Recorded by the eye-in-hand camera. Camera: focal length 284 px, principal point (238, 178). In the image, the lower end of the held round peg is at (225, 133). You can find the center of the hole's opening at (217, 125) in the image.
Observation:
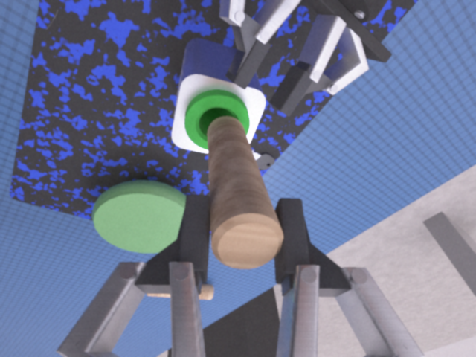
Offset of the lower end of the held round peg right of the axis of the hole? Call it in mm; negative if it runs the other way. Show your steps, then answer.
Tip at (225, 133), hole at (217, 125)
Gap along the axis ≈ 4.7 mm
Pushed straight in, it lands at (225, 129)
Its miss has a component of 7.5 px right
Scale that way ≈ 1.6 px/mm
Offset = 7.5 / 1.6 = 4.7 mm
Answer: +4.7
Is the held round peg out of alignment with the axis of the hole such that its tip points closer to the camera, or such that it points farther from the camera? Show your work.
If it were straight, the held round peg would be seen about 34° from end-on
It's seen about 21° from end-on
Its rear end leans 34 - 21 = 13° closer to the camera, so its tip points farther from the camera
Answer: Farther
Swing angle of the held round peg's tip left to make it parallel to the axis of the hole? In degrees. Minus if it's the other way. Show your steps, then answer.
Tip at (225, 133)
50 mm back along its center line: (233, 170)
If it were straight, that would be at (231, 191)
The difference has a component of 2.9 px right
At about 2.09 px/mm, that's 2.9 / 2.09 = 1.4 mm
Its rear end leans asin(1.4 / 50) = 2° that way, so its tip points left
Answer: -2
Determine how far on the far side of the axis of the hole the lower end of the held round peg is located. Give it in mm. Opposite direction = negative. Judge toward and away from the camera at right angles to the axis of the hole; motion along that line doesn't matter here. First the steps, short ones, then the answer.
Tip at (225, 133), hole at (217, 125)
Gap along the axis ≈ 4.7 mm
Pushed straight in, it lands at (225, 129)
Its miss has a component of 4.0 px farther from the camera
Scale that way ≈ 1.36 px/mm
Offset = 4.0 / 1.36 = 2.9 mm
Answer: +2.9
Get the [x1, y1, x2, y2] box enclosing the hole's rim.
[198, 109, 236, 141]
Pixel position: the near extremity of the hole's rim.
(216, 109)
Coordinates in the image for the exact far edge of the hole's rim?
(219, 141)
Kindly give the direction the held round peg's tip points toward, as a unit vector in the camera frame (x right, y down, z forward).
[-0.11, -0.49, 0.87]
